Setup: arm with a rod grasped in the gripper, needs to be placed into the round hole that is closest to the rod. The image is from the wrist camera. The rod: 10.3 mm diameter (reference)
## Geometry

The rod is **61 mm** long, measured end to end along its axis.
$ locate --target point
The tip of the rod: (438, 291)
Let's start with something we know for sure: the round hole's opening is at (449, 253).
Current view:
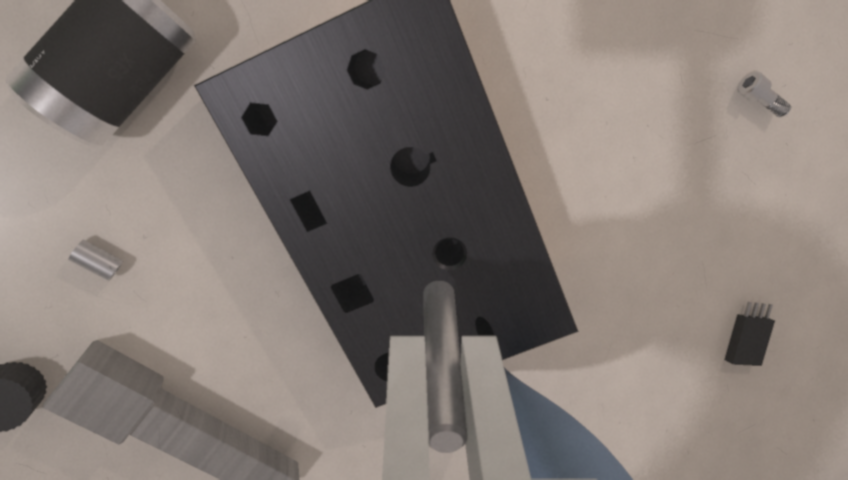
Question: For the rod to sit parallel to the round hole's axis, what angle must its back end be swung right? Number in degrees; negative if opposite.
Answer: 1

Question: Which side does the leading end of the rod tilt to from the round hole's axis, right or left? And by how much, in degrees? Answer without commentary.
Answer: 1 degree right

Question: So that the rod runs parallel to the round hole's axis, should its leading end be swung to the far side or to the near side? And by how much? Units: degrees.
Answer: 11 degrees to the far side

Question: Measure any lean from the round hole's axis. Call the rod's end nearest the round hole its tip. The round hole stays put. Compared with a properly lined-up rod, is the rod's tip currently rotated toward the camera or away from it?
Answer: The tip is rotated 11° toward the camera.

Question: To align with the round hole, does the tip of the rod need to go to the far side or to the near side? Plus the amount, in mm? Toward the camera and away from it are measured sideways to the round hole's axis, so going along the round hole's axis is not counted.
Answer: 3.8 mm to the near side

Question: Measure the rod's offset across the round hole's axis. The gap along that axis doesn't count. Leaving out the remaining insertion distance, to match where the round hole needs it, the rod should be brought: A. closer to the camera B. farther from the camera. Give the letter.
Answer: A

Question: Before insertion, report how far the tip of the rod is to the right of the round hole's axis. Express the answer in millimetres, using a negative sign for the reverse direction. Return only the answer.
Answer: -5.3

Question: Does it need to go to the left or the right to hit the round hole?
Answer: right
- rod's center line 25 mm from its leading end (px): (441, 341)
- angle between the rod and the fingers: 6 degrees
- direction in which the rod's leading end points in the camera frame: [-0.01, -0.51, 0.86]
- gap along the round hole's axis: 23.4 mm
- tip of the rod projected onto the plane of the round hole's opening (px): (436, 264)
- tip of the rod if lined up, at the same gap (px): (453, 279)
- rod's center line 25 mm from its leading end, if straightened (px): (441, 327)
